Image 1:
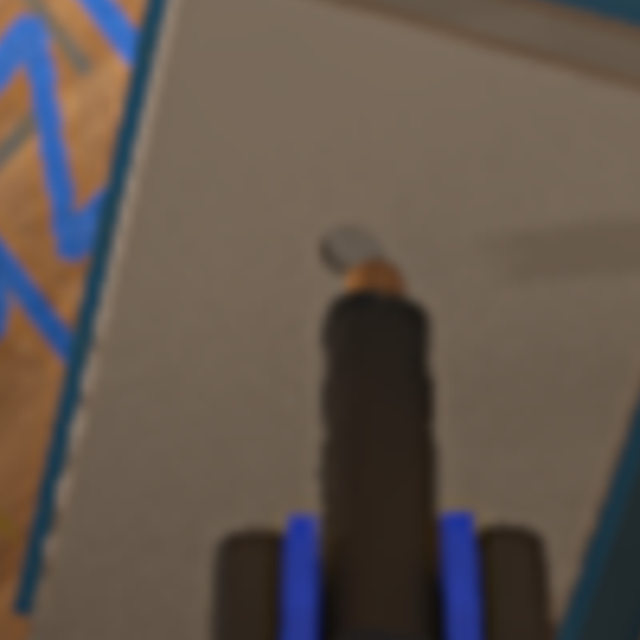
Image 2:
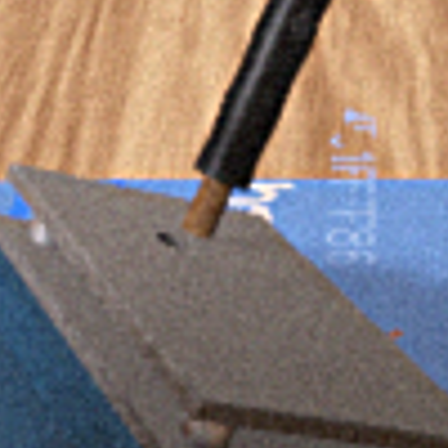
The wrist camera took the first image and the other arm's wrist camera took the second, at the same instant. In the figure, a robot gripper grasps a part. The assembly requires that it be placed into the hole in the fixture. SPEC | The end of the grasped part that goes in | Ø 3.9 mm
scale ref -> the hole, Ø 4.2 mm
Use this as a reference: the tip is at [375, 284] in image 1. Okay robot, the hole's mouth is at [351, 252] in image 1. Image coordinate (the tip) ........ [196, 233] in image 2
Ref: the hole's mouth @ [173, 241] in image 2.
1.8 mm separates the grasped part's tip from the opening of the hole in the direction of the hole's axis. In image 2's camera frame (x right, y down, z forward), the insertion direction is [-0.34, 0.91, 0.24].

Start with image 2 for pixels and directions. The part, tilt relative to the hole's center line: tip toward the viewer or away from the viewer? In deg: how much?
9 degrees toward

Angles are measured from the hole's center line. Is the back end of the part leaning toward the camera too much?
No

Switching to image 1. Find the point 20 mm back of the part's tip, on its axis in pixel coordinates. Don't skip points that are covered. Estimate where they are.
[378, 431]

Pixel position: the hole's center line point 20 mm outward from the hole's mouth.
[302, 416]

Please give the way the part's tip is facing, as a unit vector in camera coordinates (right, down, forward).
[-0.02, -0.50, 0.87]

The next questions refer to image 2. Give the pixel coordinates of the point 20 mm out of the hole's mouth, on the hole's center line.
[232, 83]

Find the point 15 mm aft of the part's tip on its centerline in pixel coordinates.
[248, 115]

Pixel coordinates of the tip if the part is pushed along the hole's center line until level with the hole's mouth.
[191, 247]

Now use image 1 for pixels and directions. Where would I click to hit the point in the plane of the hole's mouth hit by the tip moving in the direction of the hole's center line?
[379, 271]
